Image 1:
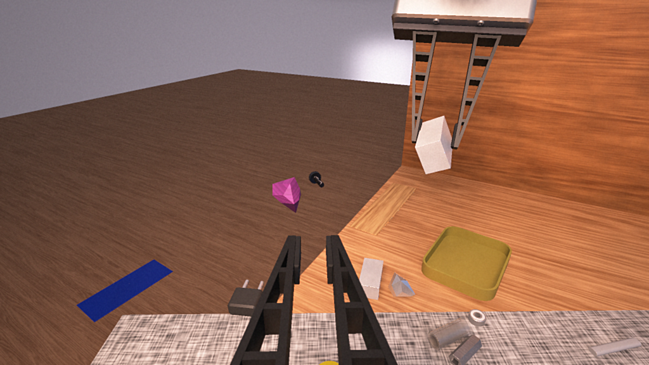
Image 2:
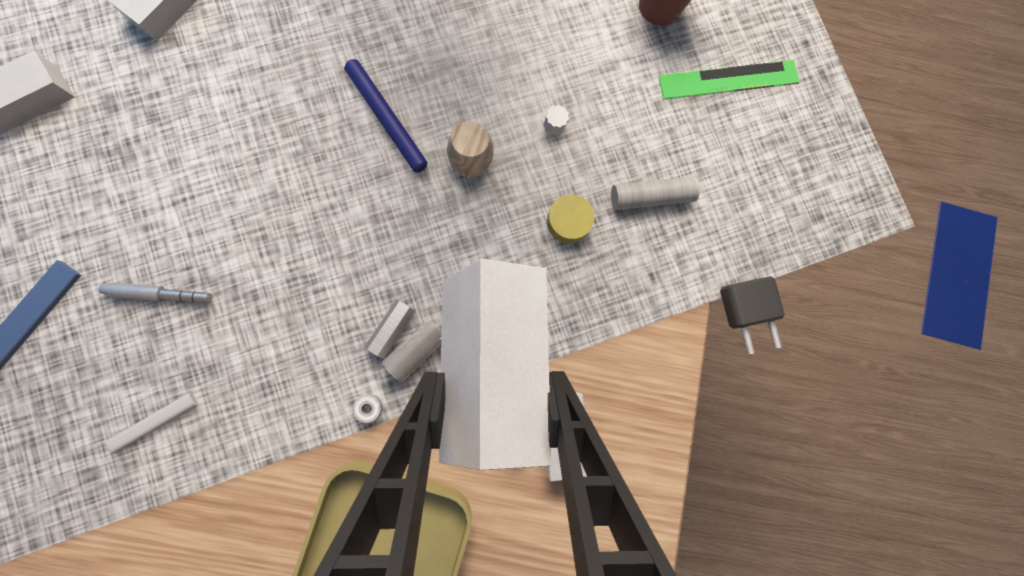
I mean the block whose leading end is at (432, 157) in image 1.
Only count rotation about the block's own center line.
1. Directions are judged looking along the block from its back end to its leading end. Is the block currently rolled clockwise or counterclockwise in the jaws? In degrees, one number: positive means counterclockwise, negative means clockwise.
-28
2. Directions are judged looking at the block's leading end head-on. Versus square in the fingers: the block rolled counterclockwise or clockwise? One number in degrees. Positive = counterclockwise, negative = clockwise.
+28
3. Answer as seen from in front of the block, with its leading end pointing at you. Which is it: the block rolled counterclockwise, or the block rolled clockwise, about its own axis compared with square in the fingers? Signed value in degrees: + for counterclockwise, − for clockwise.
+28
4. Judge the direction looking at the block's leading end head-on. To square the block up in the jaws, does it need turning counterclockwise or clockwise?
clockwise
